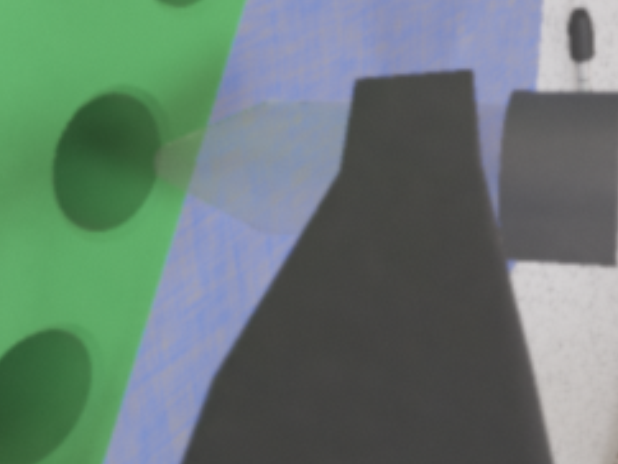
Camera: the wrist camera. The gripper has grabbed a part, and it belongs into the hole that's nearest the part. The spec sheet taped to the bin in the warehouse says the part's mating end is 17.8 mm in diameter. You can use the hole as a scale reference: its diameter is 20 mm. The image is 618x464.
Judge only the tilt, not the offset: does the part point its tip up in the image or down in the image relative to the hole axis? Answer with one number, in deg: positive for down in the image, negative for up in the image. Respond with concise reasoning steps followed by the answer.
Tip at x=162, y=162
50 mm back along its center line: x=526, y=176
If it were straight, that would be at x=499, y=249
The difference has a component of 81.1 px up in the image
At about 8.39 px/mm, that's 81.1 / 8.39 = 9.7 mm
Its back end leans asin(9.7 / 50) = 11° that way, so its tip points down in the image
Final answer: 11

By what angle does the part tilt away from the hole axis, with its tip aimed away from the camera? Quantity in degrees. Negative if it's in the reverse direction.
-9
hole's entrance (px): x=117, y=164
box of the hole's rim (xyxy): [59, 94, 167, 234]
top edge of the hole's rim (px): x=136, y=96
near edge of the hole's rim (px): x=63, y=151
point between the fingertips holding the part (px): x=423, y=162
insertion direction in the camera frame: [-0.89, -0.22, 0.41]
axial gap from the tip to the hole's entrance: 7.1 mm
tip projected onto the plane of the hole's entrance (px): x=124, y=152
